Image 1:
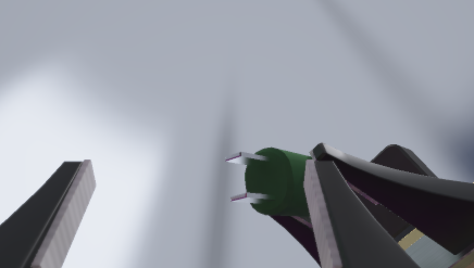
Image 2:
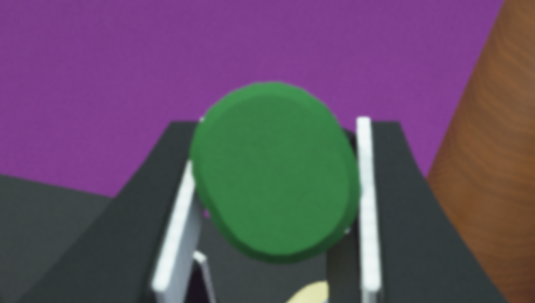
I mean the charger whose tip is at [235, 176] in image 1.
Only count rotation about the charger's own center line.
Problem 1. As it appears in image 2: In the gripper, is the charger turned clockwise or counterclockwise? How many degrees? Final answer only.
29° counterclockwise
